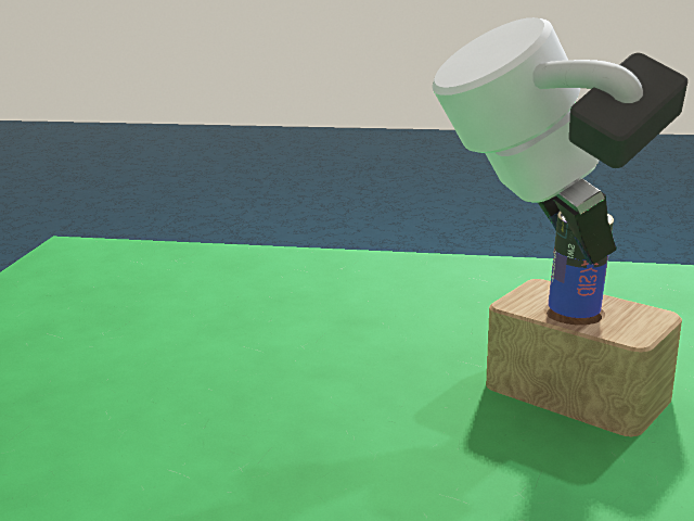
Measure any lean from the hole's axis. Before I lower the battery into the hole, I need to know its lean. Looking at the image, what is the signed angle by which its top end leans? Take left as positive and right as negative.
-2°

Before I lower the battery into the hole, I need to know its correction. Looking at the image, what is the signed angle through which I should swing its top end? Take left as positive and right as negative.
2°

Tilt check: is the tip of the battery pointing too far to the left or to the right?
left

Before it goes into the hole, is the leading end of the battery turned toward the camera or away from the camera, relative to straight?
away

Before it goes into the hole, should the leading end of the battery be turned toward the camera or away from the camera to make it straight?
toward

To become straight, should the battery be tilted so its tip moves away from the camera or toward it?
It should be tilted so its tip moves toward the camera.
